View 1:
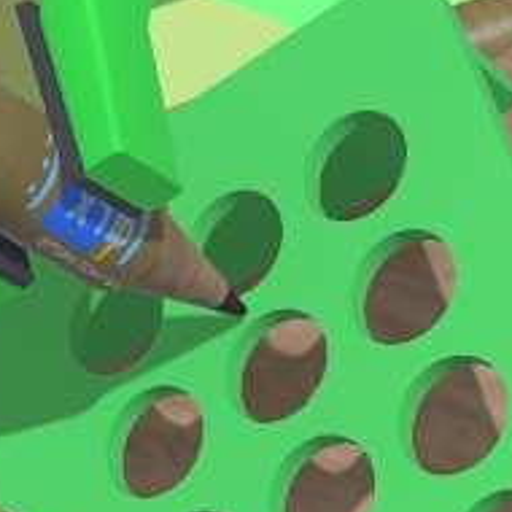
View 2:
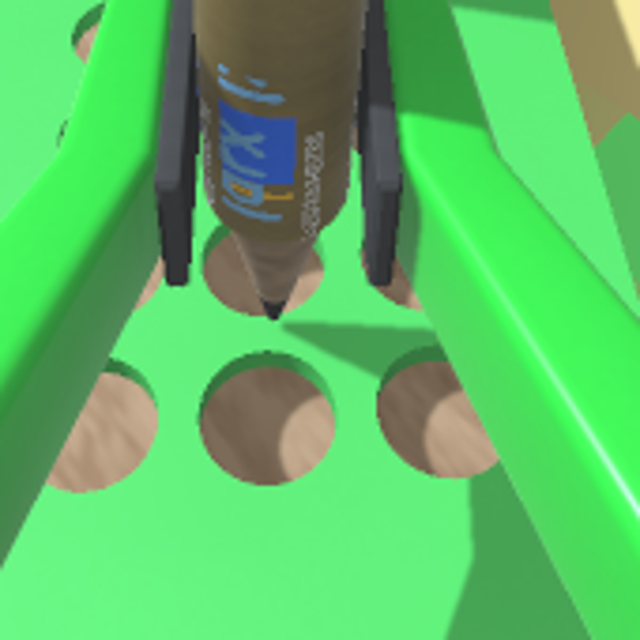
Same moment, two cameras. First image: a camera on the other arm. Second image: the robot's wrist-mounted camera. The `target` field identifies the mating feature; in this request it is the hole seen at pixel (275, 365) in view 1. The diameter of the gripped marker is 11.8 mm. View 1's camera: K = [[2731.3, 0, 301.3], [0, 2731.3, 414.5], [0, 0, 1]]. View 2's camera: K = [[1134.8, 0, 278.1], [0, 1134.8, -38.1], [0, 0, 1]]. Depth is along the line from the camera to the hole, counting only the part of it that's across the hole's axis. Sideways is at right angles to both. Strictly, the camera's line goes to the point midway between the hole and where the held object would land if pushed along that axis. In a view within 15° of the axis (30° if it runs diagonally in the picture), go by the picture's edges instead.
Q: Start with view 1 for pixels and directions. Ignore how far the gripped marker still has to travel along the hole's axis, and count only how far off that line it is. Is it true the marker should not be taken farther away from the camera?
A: Yes

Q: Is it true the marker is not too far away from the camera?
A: No

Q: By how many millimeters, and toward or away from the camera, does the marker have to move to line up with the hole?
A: 6.3 mm toward the camera.

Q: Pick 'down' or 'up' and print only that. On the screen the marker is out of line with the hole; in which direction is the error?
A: up

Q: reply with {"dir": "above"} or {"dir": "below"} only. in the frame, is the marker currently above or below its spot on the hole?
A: {"dir": "above"}
